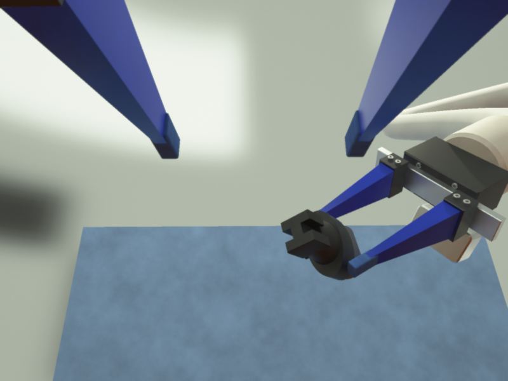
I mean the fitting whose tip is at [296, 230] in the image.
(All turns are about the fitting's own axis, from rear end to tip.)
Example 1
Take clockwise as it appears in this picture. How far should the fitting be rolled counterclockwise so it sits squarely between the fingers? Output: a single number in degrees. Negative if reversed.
29
